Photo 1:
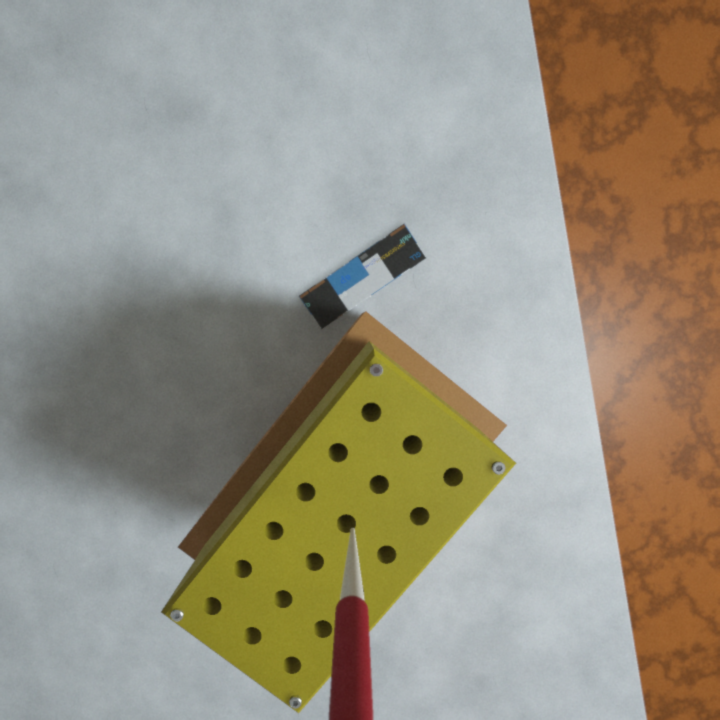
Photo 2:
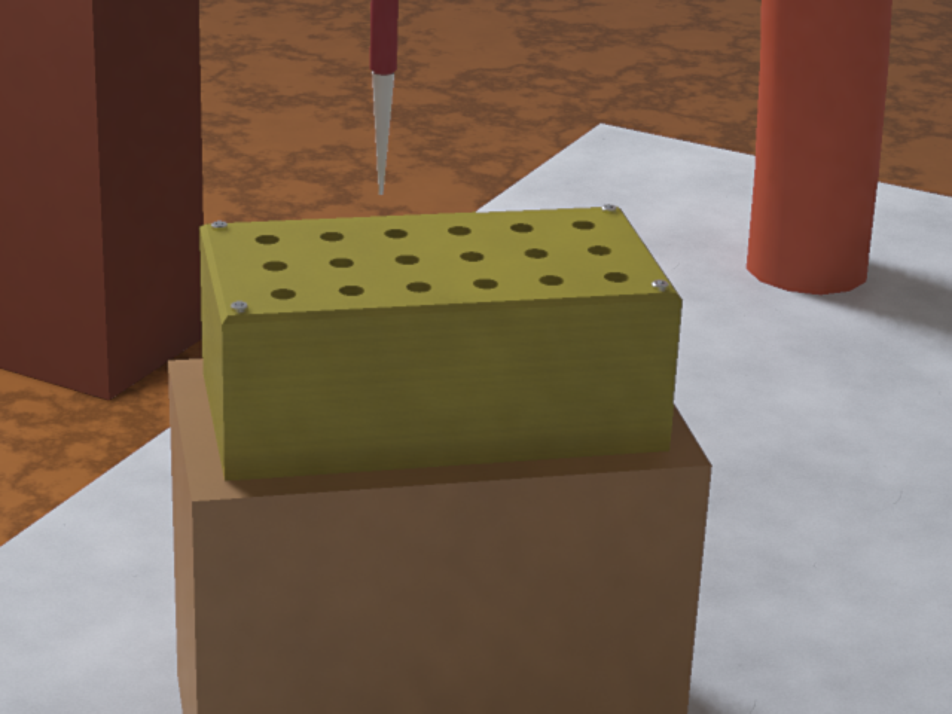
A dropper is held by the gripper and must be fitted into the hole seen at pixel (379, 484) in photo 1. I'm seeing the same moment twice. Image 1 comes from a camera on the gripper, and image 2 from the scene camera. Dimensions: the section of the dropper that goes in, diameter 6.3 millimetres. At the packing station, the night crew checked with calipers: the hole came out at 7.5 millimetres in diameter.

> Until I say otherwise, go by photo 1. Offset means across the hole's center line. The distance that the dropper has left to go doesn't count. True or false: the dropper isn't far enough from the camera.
False

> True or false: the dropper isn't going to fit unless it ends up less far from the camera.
True

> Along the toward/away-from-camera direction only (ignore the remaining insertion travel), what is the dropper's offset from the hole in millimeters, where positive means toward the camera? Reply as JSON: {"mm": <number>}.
{"mm": -5}

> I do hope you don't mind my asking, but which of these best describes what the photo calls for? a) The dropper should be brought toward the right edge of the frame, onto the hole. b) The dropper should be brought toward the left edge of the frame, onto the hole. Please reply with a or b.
a

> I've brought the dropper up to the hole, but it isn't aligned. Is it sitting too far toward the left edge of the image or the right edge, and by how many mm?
The left edge, 10 mm
